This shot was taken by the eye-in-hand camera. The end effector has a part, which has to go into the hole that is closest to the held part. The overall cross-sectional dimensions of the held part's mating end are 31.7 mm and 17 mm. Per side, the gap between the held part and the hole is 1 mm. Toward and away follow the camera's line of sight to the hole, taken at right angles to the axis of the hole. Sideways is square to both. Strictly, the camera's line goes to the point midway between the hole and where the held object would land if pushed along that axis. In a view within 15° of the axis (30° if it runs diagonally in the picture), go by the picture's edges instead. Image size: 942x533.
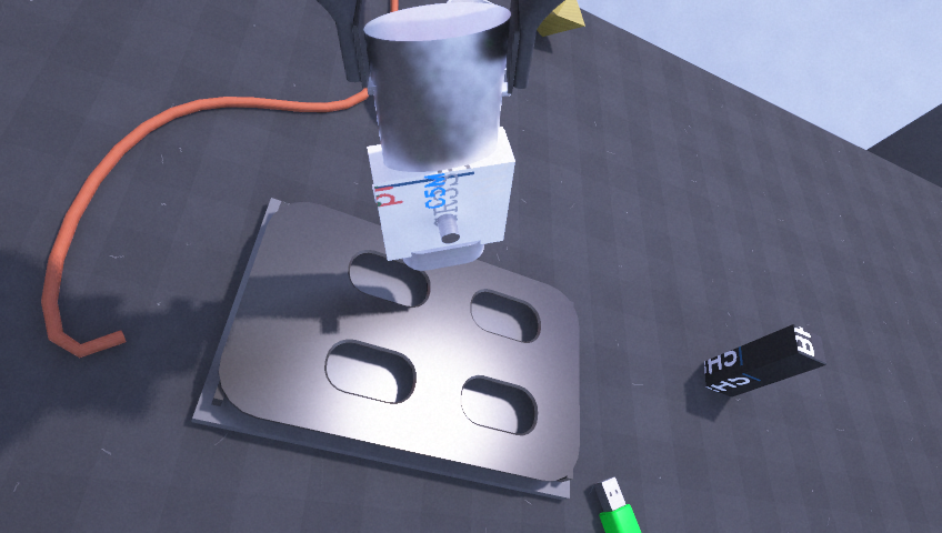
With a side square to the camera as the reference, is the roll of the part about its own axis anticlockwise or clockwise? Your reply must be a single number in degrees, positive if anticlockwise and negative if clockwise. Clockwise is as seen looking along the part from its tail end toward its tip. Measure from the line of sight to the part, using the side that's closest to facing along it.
11
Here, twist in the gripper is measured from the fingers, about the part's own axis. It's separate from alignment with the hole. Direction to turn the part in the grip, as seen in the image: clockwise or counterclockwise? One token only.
clockwise
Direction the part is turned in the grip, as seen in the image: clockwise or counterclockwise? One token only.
counterclockwise
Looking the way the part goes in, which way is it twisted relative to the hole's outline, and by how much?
Counterclockwise, 19°
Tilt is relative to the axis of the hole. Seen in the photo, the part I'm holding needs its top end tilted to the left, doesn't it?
No
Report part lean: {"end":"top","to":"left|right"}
{"end":"top","to":"left"}
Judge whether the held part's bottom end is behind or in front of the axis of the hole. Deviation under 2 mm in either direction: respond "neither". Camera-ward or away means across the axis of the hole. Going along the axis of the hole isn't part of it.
Behind
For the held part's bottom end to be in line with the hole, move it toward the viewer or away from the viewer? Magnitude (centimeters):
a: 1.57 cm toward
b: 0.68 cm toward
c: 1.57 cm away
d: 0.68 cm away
b
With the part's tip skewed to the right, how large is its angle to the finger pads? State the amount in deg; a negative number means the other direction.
0
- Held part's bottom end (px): (442, 248)
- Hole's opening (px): (390, 278)
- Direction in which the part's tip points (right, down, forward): [-0.03, 0.50, 0.87]
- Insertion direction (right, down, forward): [-0.44, 0.44, 0.78]
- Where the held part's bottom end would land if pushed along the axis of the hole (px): (415, 280)
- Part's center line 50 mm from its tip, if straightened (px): (506, 174)
